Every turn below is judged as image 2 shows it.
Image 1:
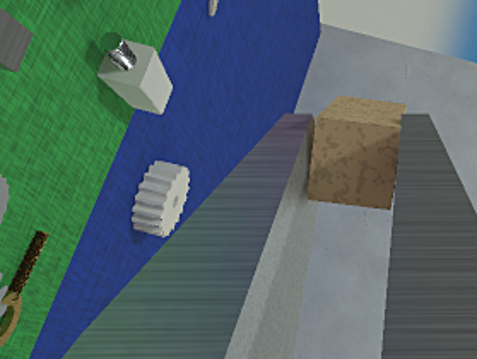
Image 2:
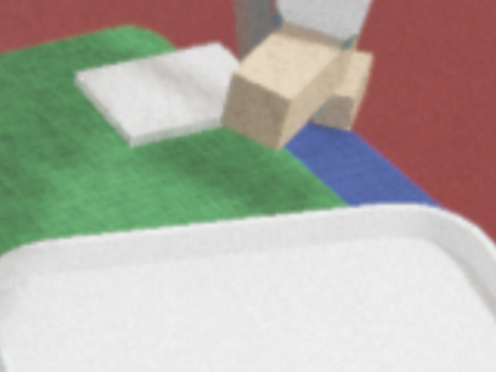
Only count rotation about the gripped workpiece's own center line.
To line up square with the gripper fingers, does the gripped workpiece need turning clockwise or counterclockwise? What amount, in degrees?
Clockwise, 7.4°
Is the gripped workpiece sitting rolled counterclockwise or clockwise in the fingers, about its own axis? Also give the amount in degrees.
Counterclockwise, 7.4°
